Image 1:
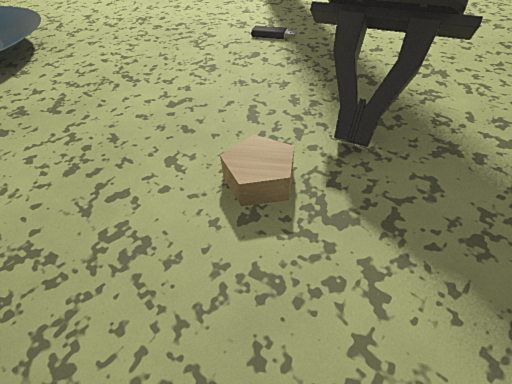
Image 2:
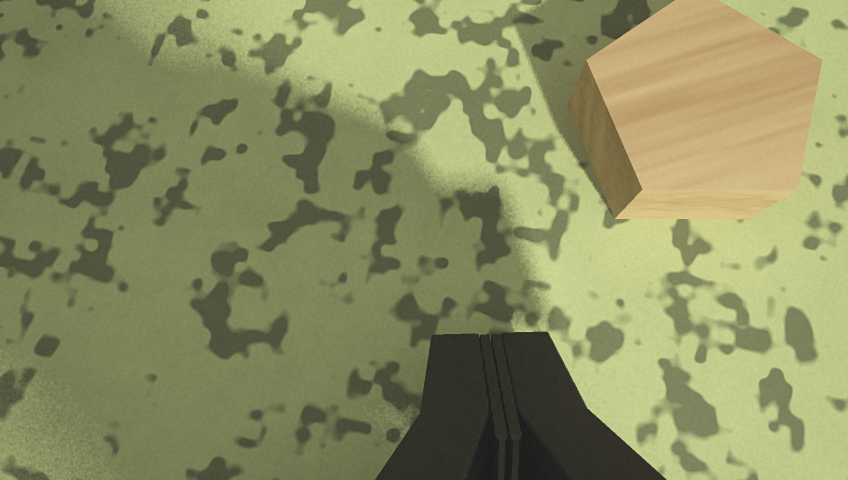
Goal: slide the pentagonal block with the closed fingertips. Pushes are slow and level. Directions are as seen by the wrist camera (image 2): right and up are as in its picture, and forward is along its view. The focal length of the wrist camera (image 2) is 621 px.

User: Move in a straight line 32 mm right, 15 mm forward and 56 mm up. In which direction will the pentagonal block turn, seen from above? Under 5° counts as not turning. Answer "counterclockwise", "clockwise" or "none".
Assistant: clockwise

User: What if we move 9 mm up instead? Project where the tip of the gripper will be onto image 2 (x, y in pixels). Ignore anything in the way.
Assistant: (488, 328)

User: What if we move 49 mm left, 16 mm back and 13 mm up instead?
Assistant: (184, 316)
